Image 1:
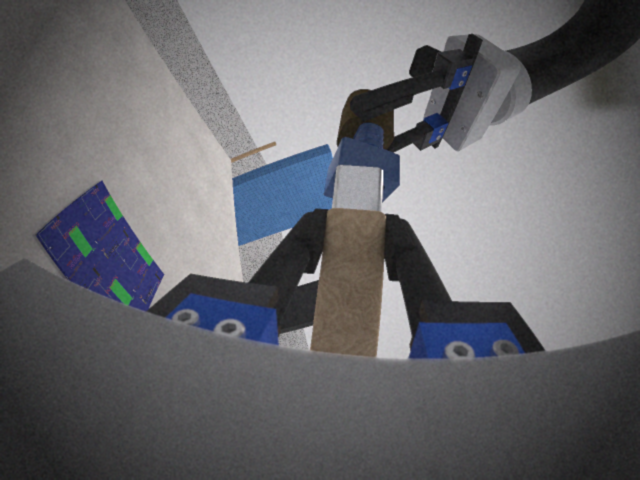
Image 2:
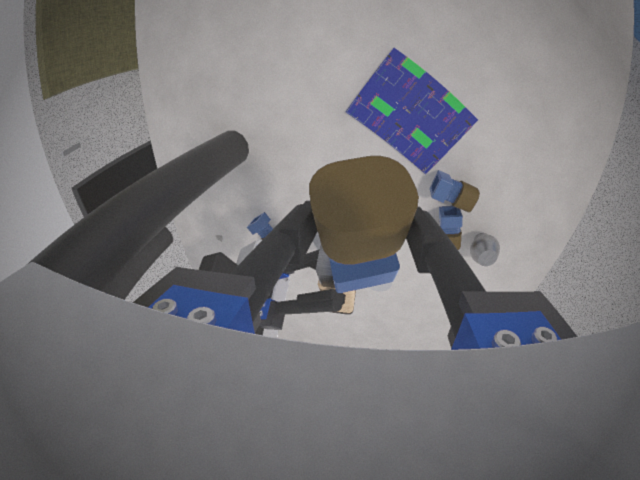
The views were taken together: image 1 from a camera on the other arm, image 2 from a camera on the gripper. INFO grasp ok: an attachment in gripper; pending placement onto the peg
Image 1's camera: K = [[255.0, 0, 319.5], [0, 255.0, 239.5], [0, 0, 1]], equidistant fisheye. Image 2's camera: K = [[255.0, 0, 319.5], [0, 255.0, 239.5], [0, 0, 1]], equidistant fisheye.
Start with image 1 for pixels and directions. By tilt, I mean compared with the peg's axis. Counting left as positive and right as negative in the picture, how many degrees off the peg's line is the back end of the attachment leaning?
-2°

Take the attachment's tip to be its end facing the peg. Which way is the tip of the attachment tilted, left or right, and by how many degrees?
Left, 2 degrees

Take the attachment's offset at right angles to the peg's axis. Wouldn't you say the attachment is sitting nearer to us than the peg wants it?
No
